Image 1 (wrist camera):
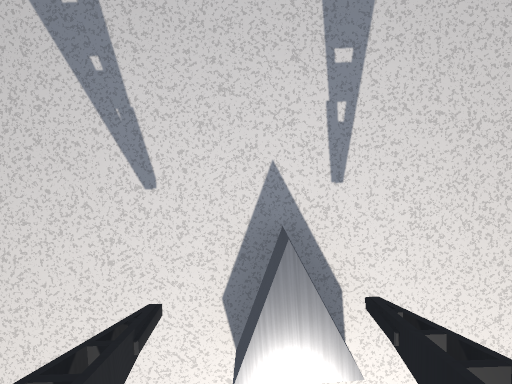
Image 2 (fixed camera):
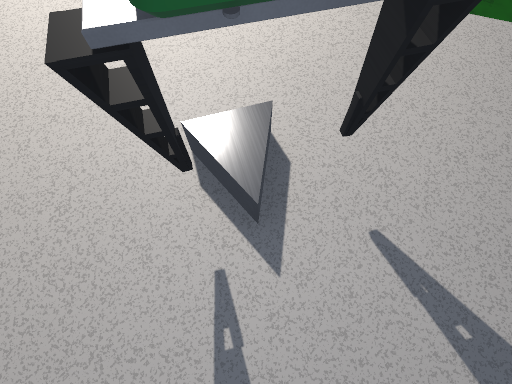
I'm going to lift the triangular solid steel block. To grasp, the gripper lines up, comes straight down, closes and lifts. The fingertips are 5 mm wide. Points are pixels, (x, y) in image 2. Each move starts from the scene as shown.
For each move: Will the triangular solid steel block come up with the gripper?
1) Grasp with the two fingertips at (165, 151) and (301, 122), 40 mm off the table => No.
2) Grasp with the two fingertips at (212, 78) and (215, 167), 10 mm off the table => No.
